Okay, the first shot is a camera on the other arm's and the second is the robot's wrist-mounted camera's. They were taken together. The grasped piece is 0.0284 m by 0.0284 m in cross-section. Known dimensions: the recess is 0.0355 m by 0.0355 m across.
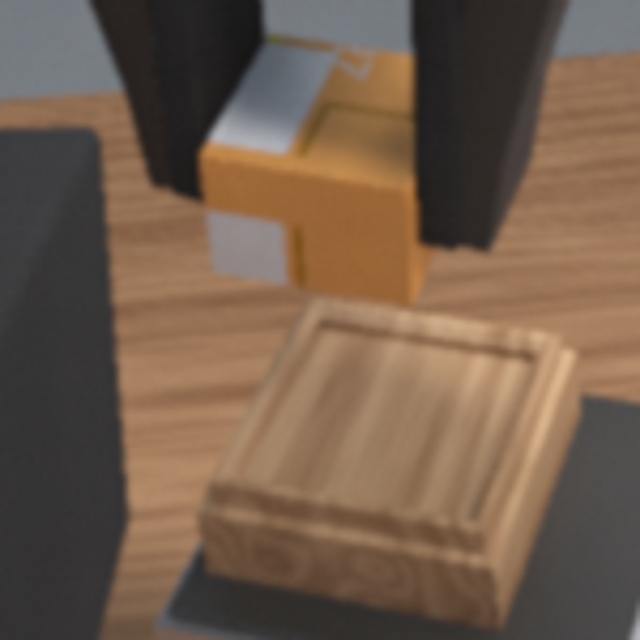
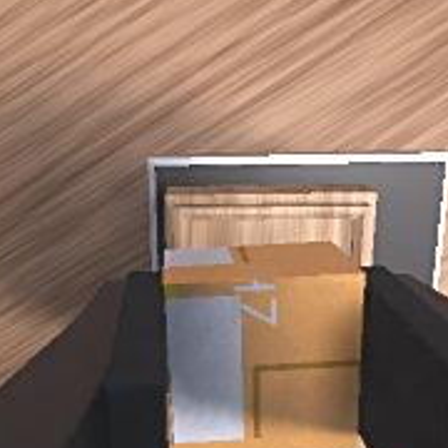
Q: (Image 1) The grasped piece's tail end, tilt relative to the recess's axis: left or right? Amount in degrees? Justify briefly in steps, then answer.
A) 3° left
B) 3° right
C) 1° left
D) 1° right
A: Leading end at [342, 224]
20 mm back along its center line: [336, 111]
If it were straight, that would be at [326, 109]
The difference has a component of 8.9 px right
At about 7.44 px/mm, that's 8.9 / 7.44 = 1.2 mm
Its tail end leans asin(1.2 / 20) = 3° that way, so its leading end points left
Answer: B
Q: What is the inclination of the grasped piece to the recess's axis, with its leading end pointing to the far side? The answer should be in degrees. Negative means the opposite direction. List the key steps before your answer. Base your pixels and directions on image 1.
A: If it were straight, the grasped piece would be seen about 51° from end-on
It's seen about 50° from end-on
Its tail end leans 51 - 50 = 1° to the near side, so its leading end points to the far side
Answer: 1
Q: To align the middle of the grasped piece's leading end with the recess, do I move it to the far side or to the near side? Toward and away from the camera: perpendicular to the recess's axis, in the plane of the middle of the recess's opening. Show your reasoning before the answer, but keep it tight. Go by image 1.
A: Image 1: leading end at [342, 224], recess at [389, 406]
Image 2: leading end at [248, 323], recess at [269, 301]
Let g be the gap along the axis, d the offset away from image 1's camera, and s the offset to the right in image 1
s ≈ -3.2 mm
In image 1 it looks 26.2 mm out along the axis: 0.72 g + 0.69 d + 0.01 s = 26.2
In image 2 it looks 3.0 mm out along the axis: 0.31 g - 0.94 d - 0.16 s = 3.0
Solving: g = 29.6 mm, d = 7.1 mm
Answer: Near side
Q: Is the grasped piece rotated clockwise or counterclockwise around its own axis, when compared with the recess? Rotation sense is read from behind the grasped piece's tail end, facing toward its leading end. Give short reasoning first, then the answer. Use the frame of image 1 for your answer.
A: Across its leading end, its midline runs from [247, 208] to [439, 241]
Matched to the recess, that would run from [248, 206] to [438, 243]
So it's rolled about 2° counterclockwise
Answer: Counterclockwise
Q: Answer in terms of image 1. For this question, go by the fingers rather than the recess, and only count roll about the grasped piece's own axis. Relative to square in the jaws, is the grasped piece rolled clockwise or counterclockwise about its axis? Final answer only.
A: Counterclockwise
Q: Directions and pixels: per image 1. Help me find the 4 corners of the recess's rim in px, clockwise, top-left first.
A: [318, 311], [536, 345], [469, 513], [233, 470]
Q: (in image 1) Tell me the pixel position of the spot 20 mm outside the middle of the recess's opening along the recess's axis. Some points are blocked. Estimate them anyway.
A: [376, 305]
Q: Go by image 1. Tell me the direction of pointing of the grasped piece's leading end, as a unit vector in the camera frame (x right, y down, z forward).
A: [0.02, 0.74, 0.67]
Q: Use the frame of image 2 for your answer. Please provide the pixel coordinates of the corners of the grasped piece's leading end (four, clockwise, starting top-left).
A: [163, 250], [331, 240], [327, 392], [173, 400]
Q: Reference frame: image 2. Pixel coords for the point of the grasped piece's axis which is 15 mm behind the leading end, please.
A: [260, 356]
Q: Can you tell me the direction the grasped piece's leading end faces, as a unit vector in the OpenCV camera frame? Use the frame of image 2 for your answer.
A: [-0.01, -0.34, 0.94]
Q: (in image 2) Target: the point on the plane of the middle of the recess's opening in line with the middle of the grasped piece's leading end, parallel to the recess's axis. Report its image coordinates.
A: [242, 278]
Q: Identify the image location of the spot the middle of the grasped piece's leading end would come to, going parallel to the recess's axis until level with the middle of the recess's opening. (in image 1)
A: [363, 376]
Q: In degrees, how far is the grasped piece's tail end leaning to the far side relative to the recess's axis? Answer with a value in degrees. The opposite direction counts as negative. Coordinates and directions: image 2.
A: 1
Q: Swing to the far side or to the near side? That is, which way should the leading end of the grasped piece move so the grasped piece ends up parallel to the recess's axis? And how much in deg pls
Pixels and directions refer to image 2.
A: 1° to the far side
